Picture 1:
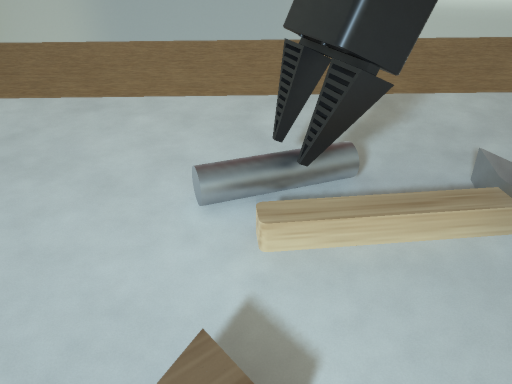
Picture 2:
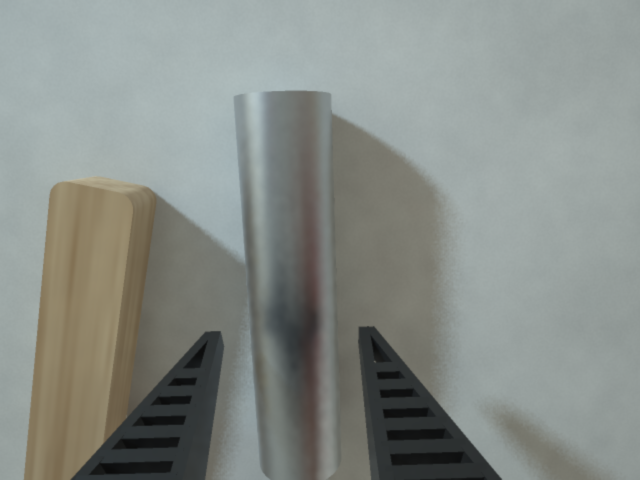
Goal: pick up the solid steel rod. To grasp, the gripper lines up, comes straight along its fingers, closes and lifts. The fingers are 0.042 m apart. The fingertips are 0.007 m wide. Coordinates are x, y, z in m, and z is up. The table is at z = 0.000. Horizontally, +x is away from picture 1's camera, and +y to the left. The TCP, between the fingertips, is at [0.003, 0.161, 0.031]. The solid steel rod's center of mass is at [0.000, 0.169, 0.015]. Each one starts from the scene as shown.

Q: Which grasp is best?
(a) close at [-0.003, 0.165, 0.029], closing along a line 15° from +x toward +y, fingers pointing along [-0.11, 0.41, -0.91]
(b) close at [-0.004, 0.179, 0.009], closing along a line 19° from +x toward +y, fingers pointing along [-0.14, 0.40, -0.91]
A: (b)

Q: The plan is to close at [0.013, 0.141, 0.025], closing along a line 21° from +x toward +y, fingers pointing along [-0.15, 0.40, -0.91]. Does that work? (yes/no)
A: no

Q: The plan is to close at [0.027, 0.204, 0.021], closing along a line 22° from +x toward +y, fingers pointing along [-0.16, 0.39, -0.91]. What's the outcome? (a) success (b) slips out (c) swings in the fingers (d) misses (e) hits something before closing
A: e

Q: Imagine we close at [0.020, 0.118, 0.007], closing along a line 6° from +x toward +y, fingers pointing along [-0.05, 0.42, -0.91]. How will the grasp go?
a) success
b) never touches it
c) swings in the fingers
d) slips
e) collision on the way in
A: c

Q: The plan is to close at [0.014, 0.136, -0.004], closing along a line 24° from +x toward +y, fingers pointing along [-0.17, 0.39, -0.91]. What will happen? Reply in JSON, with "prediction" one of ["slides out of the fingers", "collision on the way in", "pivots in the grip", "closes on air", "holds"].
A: {"prediction": "collision on the way in"}

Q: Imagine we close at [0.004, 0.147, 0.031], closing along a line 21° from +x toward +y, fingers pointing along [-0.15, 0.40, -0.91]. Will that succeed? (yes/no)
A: no
